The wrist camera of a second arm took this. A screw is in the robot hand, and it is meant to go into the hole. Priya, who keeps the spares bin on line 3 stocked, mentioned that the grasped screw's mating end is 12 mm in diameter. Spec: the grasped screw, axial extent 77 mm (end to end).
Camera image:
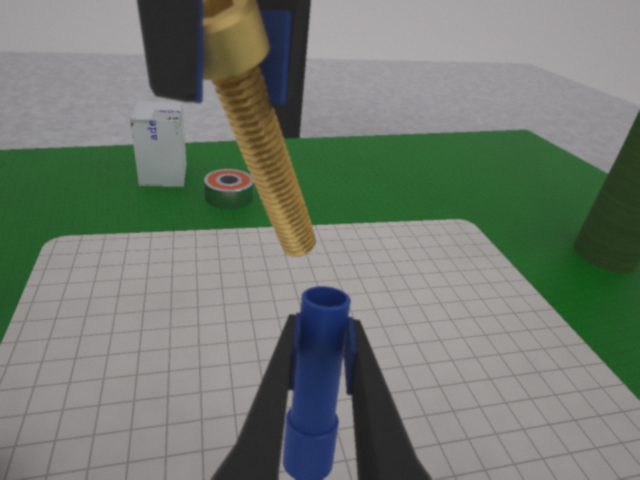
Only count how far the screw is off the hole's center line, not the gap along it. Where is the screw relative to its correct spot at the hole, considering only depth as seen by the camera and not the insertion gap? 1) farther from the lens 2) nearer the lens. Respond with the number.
1
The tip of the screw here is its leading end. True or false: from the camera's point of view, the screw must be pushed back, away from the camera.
False
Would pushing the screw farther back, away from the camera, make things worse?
Yes
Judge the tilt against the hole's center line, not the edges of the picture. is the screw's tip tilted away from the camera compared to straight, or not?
yes
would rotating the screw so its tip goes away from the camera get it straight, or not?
no
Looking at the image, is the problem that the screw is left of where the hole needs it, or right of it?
It's left of it.
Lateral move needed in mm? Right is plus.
10.2 mm
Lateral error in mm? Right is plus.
-10.2 mm
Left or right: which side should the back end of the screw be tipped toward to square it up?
Right
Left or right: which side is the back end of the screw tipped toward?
Left
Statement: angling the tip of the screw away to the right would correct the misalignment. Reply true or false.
false
